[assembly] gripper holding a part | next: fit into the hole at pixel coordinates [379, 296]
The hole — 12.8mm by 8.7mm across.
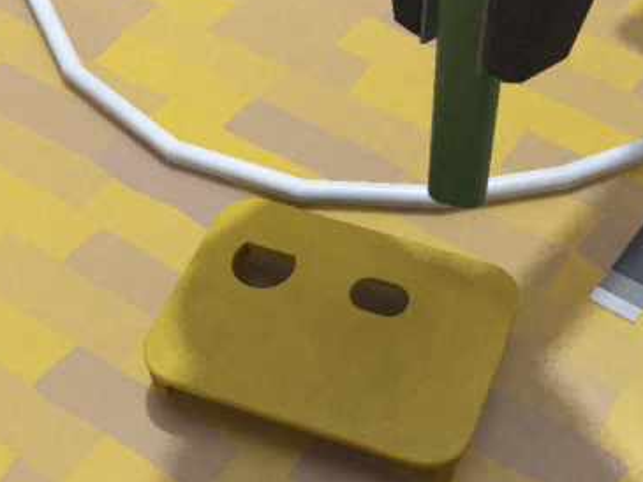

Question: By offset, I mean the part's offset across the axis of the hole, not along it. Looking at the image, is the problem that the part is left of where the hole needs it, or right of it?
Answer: It's right of it.
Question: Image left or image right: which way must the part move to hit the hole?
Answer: Image left
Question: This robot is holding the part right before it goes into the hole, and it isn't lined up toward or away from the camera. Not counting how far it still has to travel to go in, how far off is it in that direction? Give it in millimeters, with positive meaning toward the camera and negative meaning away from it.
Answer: -5.3 mm
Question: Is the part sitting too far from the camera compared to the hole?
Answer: Yes
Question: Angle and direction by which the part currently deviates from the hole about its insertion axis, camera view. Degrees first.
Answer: 4° counterclockwise
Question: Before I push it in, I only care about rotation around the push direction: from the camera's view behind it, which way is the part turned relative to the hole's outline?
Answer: Counterclockwise
